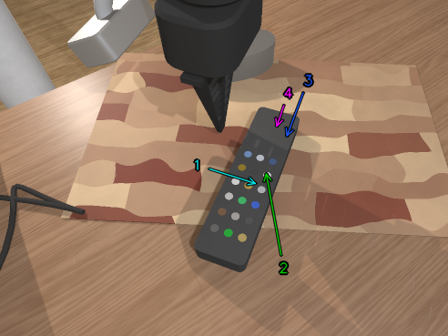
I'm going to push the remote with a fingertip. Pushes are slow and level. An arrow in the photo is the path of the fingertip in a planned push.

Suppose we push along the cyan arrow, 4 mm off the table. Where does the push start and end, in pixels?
From [209, 168] to [255, 183]

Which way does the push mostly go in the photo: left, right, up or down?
right

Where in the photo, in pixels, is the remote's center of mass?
[252, 180]

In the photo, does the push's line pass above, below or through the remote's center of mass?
Through it

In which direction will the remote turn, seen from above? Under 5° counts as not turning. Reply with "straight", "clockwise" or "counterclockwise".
straight
